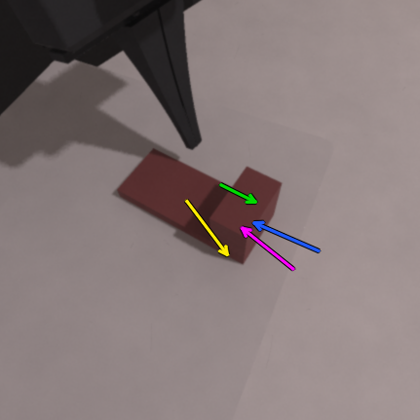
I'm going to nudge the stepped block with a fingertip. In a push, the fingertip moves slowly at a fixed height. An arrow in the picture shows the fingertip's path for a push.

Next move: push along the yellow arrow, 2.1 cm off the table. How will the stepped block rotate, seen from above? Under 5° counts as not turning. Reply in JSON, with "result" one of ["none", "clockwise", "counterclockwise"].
{"result": "counterclockwise"}
